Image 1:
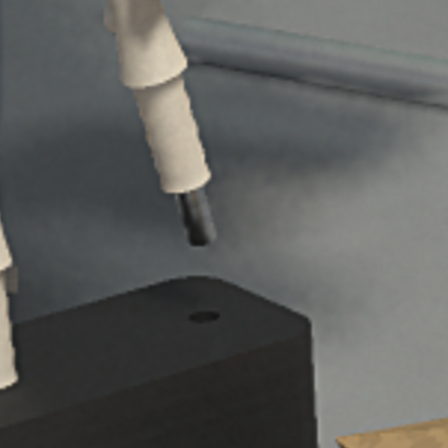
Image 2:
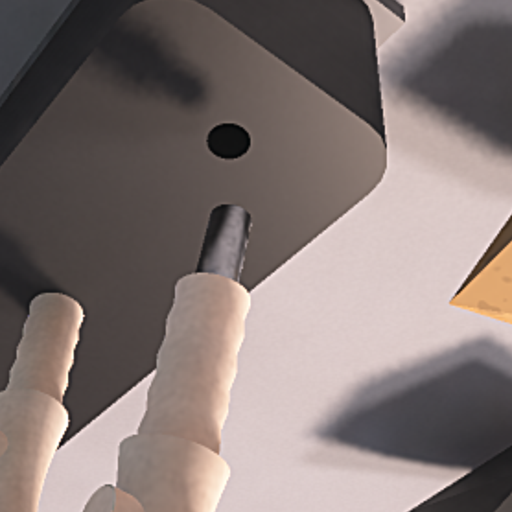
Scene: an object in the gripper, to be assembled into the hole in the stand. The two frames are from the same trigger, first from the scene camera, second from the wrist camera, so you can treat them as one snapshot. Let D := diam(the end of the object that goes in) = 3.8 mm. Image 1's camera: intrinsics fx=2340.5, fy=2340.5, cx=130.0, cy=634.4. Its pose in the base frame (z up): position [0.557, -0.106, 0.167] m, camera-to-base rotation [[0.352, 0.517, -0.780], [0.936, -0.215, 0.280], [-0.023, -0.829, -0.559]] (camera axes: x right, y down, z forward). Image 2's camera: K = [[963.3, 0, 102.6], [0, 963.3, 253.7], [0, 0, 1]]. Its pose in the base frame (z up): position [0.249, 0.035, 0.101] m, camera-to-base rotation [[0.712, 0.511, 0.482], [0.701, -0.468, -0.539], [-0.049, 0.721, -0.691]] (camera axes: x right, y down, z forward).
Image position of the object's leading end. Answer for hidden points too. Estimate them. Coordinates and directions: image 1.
(202, 239)
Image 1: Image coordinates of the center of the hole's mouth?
(204, 316)
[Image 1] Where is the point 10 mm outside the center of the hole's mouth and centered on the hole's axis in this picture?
(198, 244)
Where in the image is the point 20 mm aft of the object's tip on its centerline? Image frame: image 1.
(162, 100)
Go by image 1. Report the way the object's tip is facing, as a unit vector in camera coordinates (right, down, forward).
[0.27, 0.78, 0.57]
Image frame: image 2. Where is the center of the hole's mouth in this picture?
(228, 141)
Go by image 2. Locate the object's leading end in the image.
(231, 217)
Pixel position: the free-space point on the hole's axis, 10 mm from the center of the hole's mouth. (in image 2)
(222, 205)
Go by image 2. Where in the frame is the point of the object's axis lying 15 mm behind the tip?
(197, 359)
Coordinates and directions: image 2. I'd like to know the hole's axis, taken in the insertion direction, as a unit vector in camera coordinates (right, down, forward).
[0.15, -0.66, 0.73]
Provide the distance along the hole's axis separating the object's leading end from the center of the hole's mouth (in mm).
10.8
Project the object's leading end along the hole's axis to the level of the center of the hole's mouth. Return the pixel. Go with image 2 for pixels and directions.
(237, 146)
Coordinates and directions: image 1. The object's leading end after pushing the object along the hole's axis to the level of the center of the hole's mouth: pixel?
(208, 318)
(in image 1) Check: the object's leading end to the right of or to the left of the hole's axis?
right
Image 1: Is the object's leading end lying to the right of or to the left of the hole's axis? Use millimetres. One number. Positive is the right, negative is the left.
0.6
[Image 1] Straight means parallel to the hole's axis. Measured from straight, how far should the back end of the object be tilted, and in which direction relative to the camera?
8°, away from the camera
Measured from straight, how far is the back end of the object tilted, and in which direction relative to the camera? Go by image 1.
8°, toward the camera
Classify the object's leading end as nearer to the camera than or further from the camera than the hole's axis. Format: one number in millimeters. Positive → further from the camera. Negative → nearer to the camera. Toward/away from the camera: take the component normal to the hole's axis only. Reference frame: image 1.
-0.8
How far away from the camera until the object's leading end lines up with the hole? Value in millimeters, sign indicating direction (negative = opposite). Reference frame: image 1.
0.8
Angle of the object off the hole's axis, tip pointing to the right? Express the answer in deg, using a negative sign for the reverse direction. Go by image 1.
11
